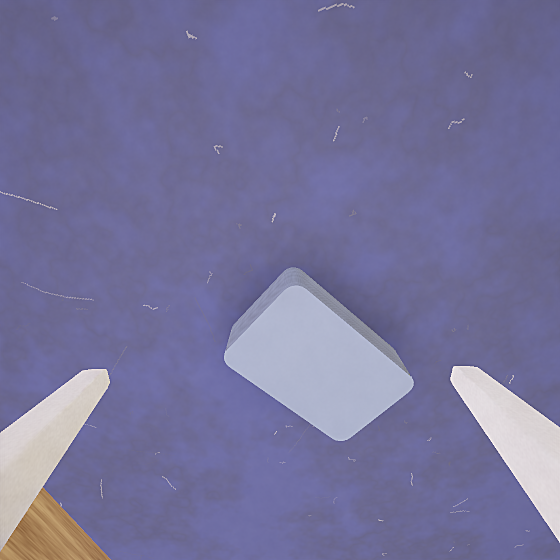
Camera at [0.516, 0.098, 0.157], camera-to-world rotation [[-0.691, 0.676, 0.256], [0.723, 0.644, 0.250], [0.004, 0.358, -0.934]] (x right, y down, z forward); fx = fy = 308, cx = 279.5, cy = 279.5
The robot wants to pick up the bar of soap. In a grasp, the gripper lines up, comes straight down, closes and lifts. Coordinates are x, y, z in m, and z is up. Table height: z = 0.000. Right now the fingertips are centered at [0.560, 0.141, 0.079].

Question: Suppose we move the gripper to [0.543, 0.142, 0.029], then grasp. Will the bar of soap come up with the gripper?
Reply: No.

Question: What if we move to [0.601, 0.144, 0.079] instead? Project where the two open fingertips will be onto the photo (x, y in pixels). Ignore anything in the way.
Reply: [53, 451] and [360, 448]

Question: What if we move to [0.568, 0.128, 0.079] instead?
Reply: [59, 367] and [407, 364]
